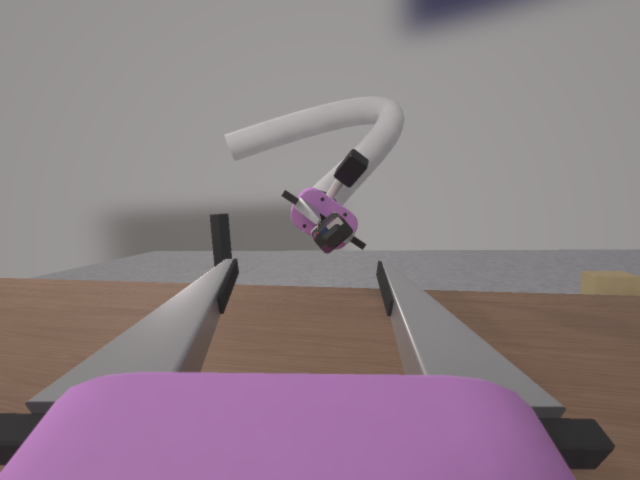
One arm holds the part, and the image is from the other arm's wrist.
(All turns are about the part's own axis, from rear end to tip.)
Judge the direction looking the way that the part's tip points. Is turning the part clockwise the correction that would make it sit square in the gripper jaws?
Yes

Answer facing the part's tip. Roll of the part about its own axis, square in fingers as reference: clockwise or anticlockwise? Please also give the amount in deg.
Clockwise, 15°

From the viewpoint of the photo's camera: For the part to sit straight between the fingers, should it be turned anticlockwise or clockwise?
Anticlockwise
